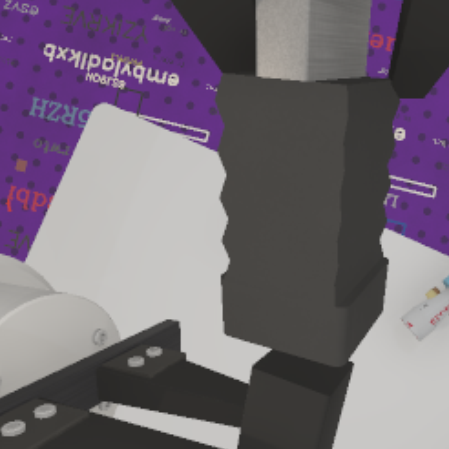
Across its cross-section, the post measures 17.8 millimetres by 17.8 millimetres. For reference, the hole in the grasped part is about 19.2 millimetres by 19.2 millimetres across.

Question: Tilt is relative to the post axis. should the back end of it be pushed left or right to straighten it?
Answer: right
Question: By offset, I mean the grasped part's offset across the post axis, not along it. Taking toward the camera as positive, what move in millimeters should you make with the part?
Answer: -4.9 mm
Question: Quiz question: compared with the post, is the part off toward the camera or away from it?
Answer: Toward it
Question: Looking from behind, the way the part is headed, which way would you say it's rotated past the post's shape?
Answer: Clockwise.
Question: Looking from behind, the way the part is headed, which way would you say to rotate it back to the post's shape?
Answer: Counterclockwise.
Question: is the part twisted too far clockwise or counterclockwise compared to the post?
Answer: clockwise
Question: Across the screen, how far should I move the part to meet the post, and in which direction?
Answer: 1.5 mm to the right
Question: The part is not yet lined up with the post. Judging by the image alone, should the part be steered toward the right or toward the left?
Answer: Toward the right
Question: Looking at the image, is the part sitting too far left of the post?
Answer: Yes
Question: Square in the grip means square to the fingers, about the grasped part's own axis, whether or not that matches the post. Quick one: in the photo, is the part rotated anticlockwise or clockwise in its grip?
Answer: It's rotated clockwise in its grip.
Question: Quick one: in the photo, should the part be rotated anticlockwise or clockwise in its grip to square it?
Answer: It should be rotated anticlockwise in its grip.
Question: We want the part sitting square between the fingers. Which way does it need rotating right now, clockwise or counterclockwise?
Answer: It needs rotating counterclockwise, by 23°.
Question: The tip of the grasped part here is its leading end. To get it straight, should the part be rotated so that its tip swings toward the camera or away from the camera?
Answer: Toward the camera
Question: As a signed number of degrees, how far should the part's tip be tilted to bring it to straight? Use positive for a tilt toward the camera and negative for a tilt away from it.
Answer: +8°
